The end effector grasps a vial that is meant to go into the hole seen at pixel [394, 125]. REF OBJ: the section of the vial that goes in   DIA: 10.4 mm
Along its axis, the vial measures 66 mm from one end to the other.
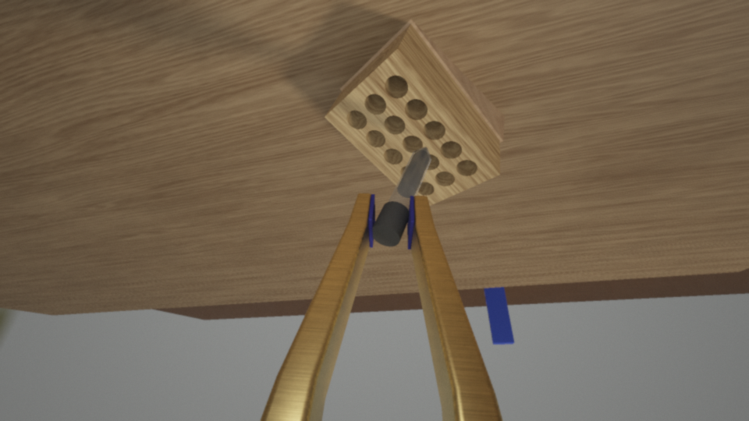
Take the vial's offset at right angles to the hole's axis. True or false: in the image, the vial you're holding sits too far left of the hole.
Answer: False
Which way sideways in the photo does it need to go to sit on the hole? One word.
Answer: left
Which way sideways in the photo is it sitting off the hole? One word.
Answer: right
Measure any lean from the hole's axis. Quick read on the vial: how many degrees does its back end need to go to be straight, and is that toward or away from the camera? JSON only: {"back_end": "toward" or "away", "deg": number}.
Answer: {"back_end": "away", "deg": 1.8}
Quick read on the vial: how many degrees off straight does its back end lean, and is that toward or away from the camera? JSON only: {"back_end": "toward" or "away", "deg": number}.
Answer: {"back_end": "toward", "deg": 1.8}
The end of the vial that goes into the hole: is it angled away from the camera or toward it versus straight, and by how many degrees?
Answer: Away from the camera, 1.8°
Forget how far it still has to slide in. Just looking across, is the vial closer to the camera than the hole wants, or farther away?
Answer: farther away
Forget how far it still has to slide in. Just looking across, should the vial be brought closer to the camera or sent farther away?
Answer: closer
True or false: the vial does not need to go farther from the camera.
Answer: True
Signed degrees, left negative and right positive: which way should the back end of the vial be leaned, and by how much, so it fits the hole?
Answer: +6.6°
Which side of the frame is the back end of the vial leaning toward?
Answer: Left
